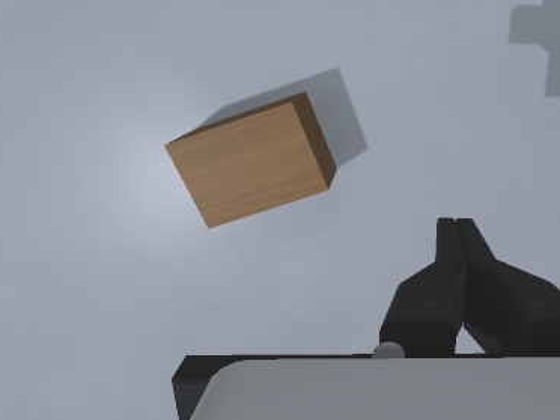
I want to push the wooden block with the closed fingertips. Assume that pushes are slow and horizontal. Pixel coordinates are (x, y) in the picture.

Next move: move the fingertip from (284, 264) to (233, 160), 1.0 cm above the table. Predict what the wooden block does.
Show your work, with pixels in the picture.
In the picture, it goes mostly up.
The center of mass is at (258, 158). Projected to the push's height, it's at (261, 155).
The push's line passes left of the center of mass.
Pushing up, left of the center of mass, turns it clockwise.
Answer: It slides, and turns clockwise by about 40° (seen from above).
